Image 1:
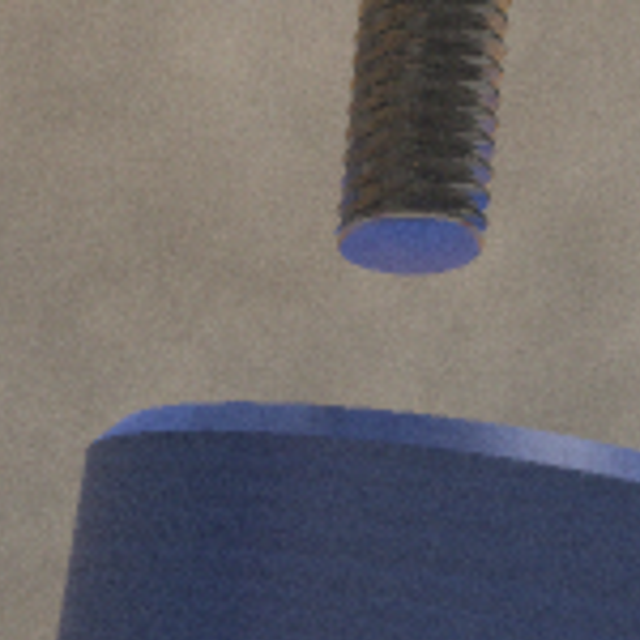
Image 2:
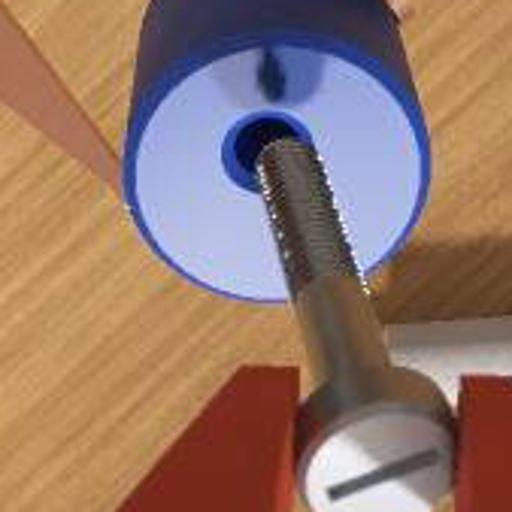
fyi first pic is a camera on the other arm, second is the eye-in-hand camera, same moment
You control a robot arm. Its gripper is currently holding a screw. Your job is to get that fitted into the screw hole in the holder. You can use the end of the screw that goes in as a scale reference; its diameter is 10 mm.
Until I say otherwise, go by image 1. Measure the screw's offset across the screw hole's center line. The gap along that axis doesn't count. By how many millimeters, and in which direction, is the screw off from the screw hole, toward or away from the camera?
3.0 mm toward the camera

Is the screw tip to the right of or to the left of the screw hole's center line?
Left

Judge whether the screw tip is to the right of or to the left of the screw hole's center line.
Left

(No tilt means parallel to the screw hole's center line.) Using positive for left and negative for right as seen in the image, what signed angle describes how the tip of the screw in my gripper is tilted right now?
-4.7°

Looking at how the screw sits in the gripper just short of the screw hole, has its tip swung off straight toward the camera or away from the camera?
Its tip has swung 6.9° toward the camera.

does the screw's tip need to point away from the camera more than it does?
yes

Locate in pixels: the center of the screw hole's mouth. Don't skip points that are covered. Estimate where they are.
(431, 460)

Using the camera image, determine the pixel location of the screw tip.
(409, 249)

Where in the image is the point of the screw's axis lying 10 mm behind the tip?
(424, 95)

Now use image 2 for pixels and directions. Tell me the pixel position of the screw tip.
(287, 165)

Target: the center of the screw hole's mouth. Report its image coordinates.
(268, 153)

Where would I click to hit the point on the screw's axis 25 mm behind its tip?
(318, 263)

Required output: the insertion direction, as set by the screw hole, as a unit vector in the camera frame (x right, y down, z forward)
[-0.12, -0.42, 0.90]

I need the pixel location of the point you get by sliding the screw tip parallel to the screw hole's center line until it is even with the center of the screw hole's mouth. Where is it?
(284, 127)

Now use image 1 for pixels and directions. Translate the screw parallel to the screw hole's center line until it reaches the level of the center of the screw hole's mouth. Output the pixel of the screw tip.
(373, 445)
